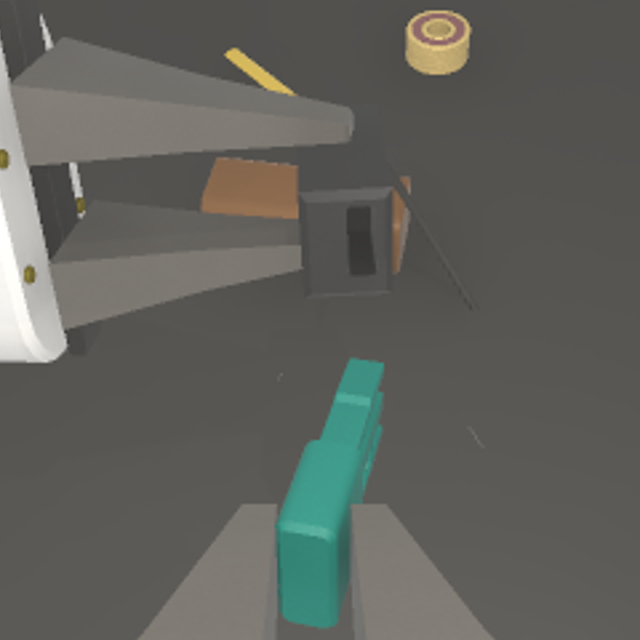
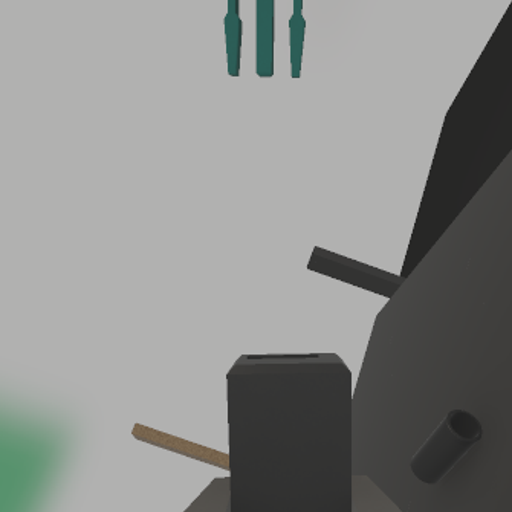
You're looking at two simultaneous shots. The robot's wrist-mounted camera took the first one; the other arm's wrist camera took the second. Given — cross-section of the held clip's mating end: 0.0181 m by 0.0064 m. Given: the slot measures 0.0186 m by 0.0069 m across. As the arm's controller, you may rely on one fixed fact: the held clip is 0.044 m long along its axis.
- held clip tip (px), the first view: (366, 396)
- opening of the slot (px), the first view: (361, 241)
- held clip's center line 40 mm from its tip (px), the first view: (311, 561)
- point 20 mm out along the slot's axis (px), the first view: (367, 282)
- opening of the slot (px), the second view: (282, 356)
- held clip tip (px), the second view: (264, 76)
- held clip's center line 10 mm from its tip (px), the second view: (265, 26)
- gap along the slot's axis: 66.5 mm
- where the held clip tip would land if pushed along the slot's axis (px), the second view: (271, 358)
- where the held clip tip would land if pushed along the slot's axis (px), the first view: (349, 231)
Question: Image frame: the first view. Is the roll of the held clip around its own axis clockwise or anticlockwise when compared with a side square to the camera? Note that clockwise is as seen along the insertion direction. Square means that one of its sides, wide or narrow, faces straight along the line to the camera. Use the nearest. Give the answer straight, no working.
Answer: anticlockwise
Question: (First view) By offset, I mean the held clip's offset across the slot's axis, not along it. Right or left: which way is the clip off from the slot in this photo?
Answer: It's off to the left.
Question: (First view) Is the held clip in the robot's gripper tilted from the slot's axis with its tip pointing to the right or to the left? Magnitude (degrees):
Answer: right, 15 degrees
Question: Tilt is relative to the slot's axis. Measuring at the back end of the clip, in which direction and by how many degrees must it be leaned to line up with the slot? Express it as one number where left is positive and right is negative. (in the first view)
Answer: -15°
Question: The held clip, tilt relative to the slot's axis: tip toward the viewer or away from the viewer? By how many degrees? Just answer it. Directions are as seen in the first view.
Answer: toward, 2 degrees
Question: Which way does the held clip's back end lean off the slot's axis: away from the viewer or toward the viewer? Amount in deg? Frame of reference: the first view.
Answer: away, 2 degrees
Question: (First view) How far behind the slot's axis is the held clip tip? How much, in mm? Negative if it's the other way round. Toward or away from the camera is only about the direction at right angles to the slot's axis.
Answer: -3.1
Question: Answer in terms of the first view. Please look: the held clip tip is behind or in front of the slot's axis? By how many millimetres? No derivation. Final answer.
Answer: in front, 3.1 mm
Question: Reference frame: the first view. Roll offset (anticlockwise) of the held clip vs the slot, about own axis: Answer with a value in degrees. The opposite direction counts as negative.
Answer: -2
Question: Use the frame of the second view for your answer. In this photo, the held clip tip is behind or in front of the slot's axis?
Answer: in front
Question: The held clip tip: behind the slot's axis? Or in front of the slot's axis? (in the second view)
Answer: in front
